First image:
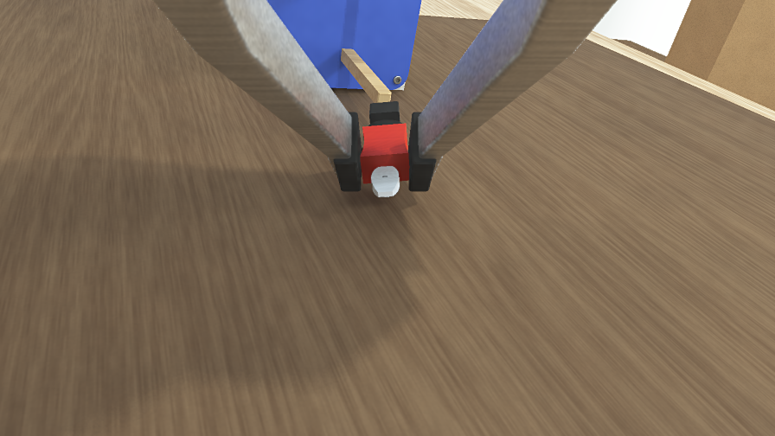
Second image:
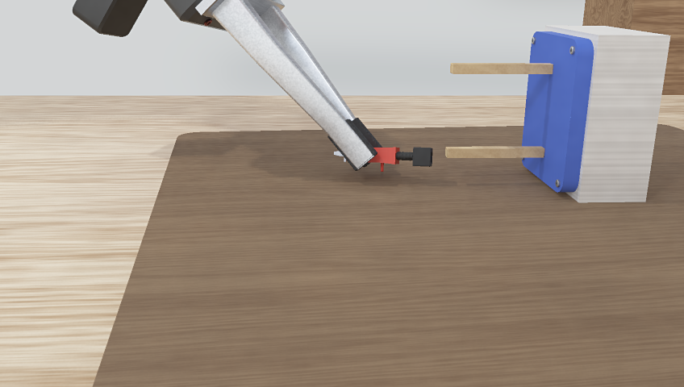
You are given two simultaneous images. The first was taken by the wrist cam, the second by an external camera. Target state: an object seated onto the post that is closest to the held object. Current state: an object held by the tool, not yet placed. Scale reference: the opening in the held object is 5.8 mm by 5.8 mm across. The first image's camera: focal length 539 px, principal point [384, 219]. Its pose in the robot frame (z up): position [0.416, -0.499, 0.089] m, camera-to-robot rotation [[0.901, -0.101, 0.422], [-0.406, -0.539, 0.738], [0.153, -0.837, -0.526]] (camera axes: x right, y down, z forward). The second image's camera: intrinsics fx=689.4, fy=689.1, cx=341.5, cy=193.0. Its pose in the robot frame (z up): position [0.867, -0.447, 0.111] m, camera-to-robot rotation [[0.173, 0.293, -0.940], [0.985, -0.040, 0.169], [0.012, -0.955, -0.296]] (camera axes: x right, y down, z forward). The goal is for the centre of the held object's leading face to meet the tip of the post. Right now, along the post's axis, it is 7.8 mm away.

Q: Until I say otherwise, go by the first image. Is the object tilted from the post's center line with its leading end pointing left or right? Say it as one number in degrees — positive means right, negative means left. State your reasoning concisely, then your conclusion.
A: Leading end at [385, 115]
50 mm back along its center line: [385, 183]
If it were straight, that would be at [437, 181]
The difference has a component of 50.0 px left
At about 3.21 px/mm, that's 50.0 / 3.21 = 15.6 mm
Its back end leans asin(15.6 / 50) = 18° that way, so its leading end points right
Answer: 18
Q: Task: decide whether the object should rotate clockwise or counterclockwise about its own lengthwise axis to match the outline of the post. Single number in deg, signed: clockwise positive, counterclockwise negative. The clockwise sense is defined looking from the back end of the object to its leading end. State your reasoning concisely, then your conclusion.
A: Across its leading end, its midline runs from [371, 116] to [399, 114]
Matched to the post, that would run from [371, 113] to [399, 117]
So it's rolled about 14° counterclockwise
Answer: 14
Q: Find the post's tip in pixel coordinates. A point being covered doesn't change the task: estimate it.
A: [384, 99]
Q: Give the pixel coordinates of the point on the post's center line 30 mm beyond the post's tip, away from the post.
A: [411, 132]
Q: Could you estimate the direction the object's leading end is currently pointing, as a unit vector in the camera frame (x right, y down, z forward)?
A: [0.00, -0.56, 0.83]
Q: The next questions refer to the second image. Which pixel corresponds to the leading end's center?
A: [431, 157]
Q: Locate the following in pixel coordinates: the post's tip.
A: [446, 152]
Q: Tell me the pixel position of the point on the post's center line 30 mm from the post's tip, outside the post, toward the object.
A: [393, 152]
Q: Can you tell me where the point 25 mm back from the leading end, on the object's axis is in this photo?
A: [387, 155]
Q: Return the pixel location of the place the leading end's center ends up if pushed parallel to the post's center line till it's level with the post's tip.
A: [445, 157]
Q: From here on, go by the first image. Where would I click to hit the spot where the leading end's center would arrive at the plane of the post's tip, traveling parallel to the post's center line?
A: [378, 107]
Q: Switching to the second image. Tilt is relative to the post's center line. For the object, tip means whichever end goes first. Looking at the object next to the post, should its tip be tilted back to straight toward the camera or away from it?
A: Its tip should be tilted back away from the camera.
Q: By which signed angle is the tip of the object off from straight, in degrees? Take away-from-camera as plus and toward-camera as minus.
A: -18°
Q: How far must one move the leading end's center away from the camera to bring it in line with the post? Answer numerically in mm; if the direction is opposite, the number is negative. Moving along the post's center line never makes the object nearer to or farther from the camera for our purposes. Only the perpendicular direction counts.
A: -2.4
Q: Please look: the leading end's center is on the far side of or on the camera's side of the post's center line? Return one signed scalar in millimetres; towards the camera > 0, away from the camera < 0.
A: -2.4
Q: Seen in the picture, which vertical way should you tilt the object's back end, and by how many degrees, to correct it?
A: Down, 3°
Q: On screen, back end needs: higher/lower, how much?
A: Lower, 3°
